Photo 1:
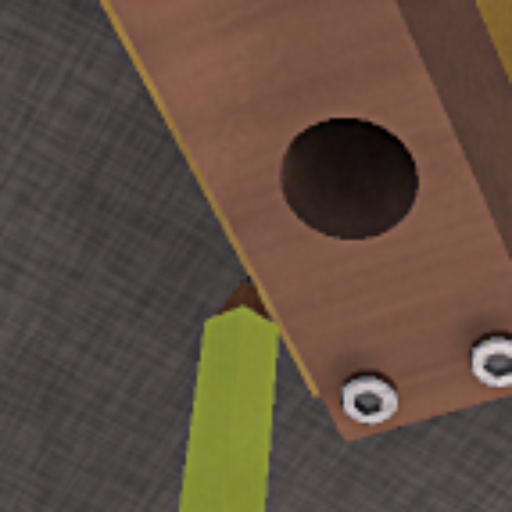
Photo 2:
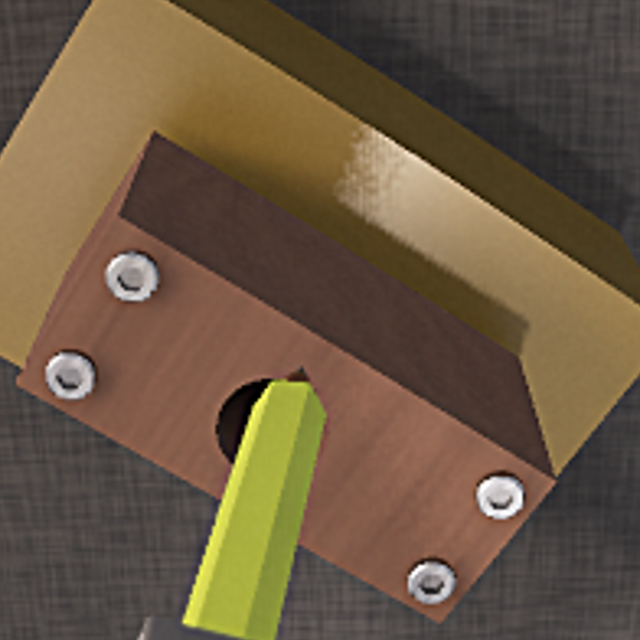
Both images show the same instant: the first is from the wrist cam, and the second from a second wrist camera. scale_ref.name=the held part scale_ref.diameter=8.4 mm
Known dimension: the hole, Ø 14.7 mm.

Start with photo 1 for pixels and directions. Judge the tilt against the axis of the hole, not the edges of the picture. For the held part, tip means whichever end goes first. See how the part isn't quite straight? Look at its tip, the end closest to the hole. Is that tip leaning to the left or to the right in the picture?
Left
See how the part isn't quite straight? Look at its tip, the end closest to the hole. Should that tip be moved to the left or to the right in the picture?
Right
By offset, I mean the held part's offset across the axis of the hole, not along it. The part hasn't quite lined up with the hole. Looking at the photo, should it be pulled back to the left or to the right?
It should be pulled back to the right.
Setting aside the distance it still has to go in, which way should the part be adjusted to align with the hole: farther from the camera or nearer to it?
Nearer
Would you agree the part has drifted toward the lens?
No
